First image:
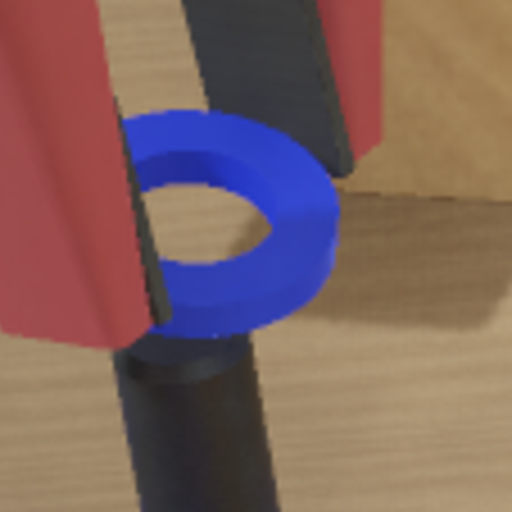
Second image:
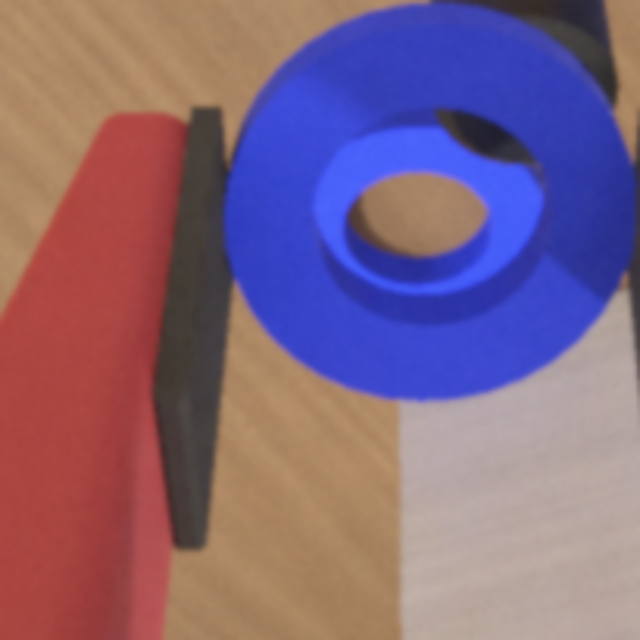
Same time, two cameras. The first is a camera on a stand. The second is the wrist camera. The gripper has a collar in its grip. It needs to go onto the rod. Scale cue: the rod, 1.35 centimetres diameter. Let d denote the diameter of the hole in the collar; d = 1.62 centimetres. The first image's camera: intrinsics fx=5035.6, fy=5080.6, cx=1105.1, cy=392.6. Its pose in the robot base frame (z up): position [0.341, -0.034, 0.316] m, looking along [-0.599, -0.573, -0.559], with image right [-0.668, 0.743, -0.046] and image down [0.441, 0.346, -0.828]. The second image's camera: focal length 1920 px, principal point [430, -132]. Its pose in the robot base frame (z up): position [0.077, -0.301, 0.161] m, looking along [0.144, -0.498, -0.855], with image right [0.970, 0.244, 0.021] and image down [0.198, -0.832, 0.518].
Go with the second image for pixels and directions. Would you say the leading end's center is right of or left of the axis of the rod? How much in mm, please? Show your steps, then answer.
Leading end at [428, 189], rod at [526, 105]
Gap along the axis ≈ 5.8 mm
Pushed straight on, it lands at [426, 136]
Its miss has a component of 101.7 px left
Scale that way ≈ 13.94 px/mm
Offset = 101.7 / 13.94 = 7.3 mm
Answer: left, 7.3 mm
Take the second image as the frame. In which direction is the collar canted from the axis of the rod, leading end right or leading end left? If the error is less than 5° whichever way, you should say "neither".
neither
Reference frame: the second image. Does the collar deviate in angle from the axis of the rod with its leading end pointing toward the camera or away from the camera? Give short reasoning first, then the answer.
If it were straight, the collar would be seen about 41° from end-on
It's seen about 26° from end-on
Its back end leans 41 - 26 = 15° toward the camera, so its leading end points away from the camera
Answer: away
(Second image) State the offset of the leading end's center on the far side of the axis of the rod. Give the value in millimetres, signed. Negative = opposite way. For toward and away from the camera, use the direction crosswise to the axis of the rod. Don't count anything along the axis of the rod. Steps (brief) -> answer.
The second image: leading end at [428, 189], rod at [526, 105]
The first image: leading end at [191, 240], rod at [179, 333]
Let g be the gap along the axis, d the offset away from the second image's camera, and s the offset to the right in the second image
s ≈ -7.3 mm
In the second image it looks 5.1 mm out along the axis: 0.62 g + 0.78 d + 0.03 s = 5.1
In the first image it looks 2.7 mm across the axis (right is positive): -0.79 d - 0.62 s = 2.7
Solving: g = 5.7 mm, d = 2.3 mm
Answer: 2.3
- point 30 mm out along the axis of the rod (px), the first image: [131, 63]
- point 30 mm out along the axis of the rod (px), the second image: [559, 427]
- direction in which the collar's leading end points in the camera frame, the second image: [-0.07, -0.28, 0.96]
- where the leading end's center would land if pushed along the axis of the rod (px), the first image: [200, 290]
